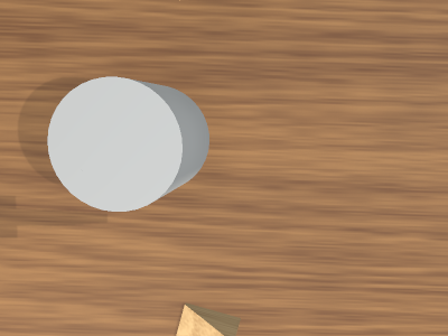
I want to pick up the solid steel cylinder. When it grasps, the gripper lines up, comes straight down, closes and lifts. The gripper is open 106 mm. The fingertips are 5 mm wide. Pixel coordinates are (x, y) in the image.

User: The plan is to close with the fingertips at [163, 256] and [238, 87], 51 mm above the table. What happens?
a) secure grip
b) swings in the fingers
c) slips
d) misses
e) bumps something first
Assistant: d
